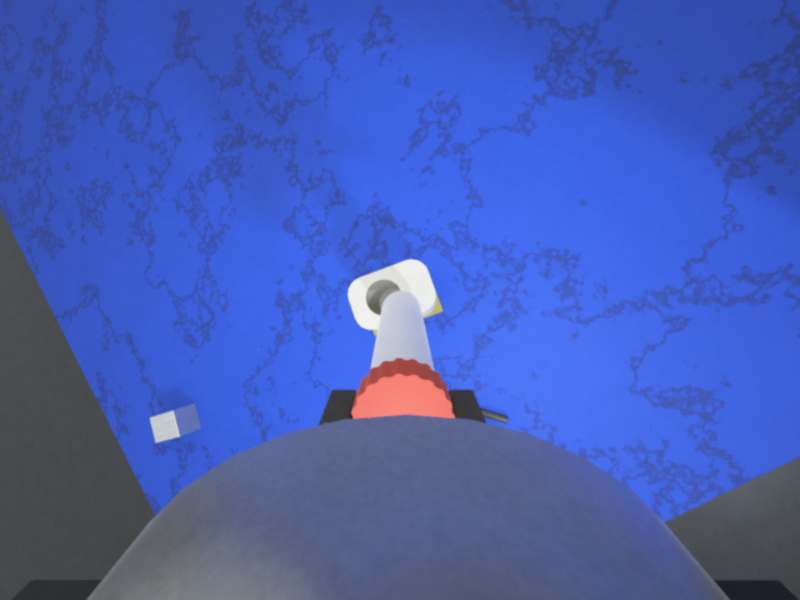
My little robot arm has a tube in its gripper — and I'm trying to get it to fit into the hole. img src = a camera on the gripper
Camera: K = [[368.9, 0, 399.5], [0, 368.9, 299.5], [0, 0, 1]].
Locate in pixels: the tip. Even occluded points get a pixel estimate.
(401, 309)

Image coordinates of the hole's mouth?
(383, 297)

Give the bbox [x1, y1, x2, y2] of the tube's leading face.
[384, 292, 418, 325]

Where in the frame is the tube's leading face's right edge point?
(418, 308)

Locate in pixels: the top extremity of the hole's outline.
(383, 279)

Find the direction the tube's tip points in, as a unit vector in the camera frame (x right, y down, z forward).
[0.00, -0.23, 0.97]

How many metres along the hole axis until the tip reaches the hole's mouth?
Can't tell exactly from nearly end-on: about 0.009 to 0.035 m. A look from the side would help.

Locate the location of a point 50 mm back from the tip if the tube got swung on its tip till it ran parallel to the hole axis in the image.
(391, 304)

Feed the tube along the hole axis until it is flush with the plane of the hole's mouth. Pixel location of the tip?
(403, 310)

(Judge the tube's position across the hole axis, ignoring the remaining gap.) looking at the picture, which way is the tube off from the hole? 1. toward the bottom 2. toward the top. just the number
1

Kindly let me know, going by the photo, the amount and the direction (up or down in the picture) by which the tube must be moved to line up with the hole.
Up, 9 mm

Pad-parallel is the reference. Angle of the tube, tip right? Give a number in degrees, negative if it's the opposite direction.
0

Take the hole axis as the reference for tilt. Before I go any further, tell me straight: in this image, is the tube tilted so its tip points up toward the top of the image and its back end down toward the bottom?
Yes

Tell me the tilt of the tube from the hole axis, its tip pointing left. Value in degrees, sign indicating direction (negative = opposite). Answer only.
6

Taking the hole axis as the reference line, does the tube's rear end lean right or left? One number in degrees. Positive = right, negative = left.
6
